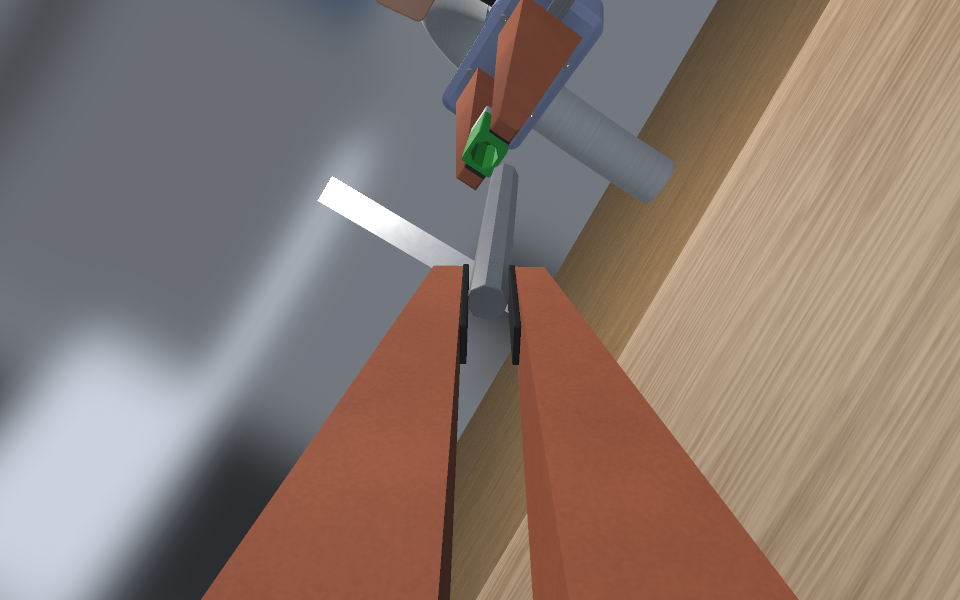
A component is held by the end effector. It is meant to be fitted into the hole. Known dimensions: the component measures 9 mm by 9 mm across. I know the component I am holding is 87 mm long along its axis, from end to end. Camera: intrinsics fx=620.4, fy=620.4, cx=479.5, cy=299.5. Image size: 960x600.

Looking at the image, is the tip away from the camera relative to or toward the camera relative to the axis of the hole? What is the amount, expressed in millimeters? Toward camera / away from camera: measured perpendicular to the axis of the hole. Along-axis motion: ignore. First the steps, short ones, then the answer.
Tip at (504, 176), hole at (484, 155)
Gap along the axis ≈ 28.3 mm
Pushed straight in, it lands at (508, 152)
Its miss has a component of 7.9 px toward the camera
Scale that way ≈ 2.51 px/mm
Offset = 7.9 / 2.51 = 3.1 mm
So: 3.1 mm toward

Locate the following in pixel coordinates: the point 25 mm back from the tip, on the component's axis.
(501, 203)

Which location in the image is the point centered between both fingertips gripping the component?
(488, 281)

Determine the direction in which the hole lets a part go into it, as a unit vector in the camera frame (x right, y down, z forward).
[0.08, -0.51, 0.86]

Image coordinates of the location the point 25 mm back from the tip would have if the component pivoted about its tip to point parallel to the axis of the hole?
(501, 203)

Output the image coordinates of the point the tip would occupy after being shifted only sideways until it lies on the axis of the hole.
(478, 179)
